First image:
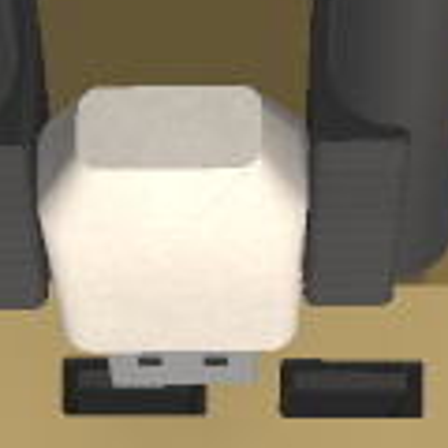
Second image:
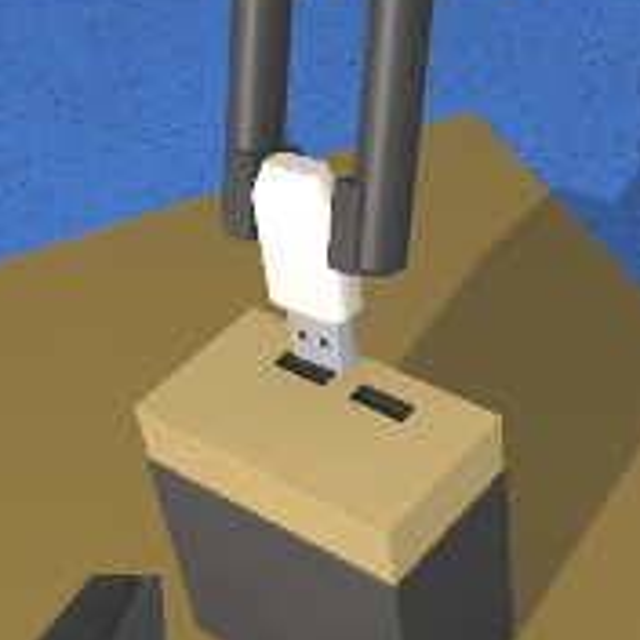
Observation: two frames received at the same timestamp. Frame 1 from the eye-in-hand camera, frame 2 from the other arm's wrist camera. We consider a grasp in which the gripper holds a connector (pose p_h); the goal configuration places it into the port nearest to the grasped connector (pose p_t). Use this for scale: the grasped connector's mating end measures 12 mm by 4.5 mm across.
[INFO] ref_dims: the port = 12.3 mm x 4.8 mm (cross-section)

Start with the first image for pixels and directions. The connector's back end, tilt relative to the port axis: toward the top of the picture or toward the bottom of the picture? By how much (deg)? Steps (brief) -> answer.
Bottom at (184, 359)
30 mm back along its center line: (173, 195)
If it were straight, that would be at (214, 241)
The difference has a component of 47.1 px toward the top of the picture
At about 15.18 px/mm, that's 47.1 / 15.18 = 3.1 mm
Its back end leans asin(3.1 / 30) = 6° that way, so its bottom points toward the bottom of the picture
Answer: Up, 6°
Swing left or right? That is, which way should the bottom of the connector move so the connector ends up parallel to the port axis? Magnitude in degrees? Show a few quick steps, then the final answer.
Bottom at (184, 359)
30 mm back along its center line: (173, 195)
If it were straight, that would be at (214, 241)
The difference has a component of 40.6 px left
At about 14.67 px/mm, that's 40.6 / 14.67 = 2.8 mm
Its back end leans asin(2.8 / 30) = 5° that way, so its bottom points right
Answer: Left, 5°
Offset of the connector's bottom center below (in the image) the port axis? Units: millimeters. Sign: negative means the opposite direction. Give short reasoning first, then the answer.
Bottom at (184, 359), port at (135, 386)
Gap along the axis ≈ 2.6 mm
Pushed straight in, it lands at (182, 367)
Its miss has a component of 19.3 px toward the top of the picture
Scale that way ≈ 12.16 px/mm
Offset = 19.3 / 12.16 = 1.6 mm
Answer: -1.6
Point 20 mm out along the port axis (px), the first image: (146, 318)
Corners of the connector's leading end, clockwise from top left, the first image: (113, 333), (257, 331), (256, 385), (112, 386)
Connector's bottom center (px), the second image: (325, 359)
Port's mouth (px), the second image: (305, 367)
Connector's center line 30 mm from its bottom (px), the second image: (303, 214)
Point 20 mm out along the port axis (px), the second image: (290, 283)
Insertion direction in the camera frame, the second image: [0.07, 0.68, 0.73]
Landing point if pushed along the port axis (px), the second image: (327, 370)
